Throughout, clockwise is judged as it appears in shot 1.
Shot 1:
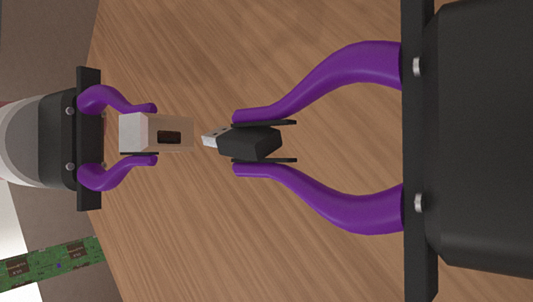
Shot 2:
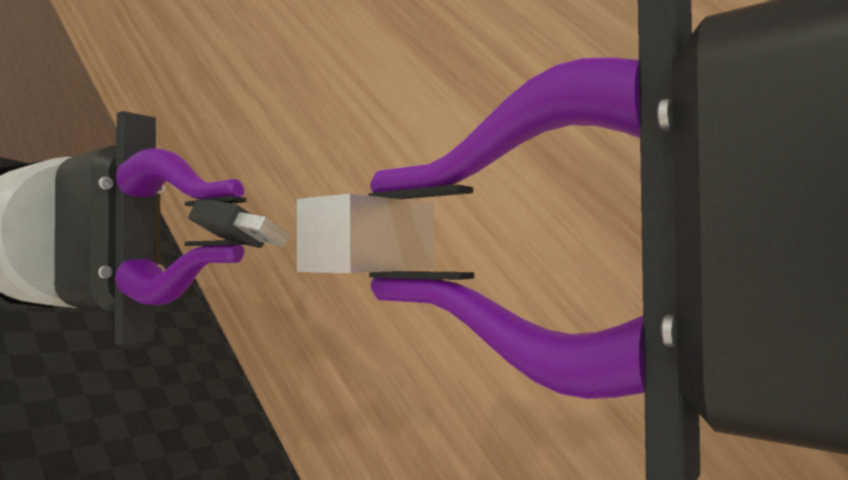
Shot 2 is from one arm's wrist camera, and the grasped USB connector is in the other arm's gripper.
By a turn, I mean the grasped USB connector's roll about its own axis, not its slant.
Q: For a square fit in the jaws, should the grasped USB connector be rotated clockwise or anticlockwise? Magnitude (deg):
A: Clockwise, 25°
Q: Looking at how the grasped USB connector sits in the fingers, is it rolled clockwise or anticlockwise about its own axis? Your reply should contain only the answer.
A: Anticlockwise
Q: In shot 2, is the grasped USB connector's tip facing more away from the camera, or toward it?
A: Toward
